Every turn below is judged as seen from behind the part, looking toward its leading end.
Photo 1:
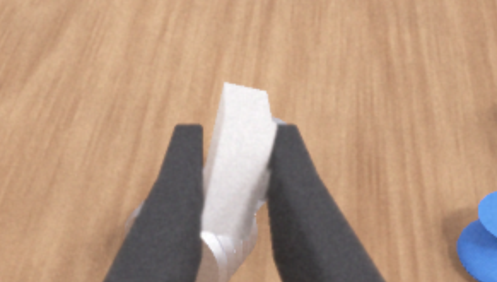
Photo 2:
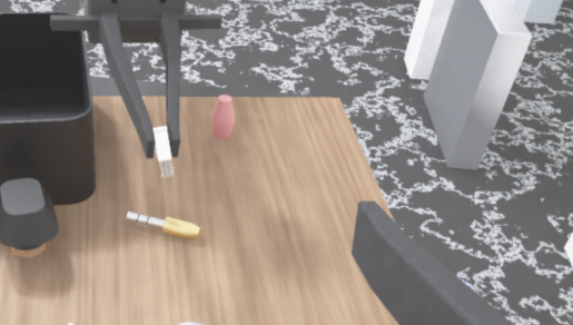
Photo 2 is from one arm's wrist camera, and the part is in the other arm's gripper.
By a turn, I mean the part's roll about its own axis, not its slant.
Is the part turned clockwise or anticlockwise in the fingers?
clockwise
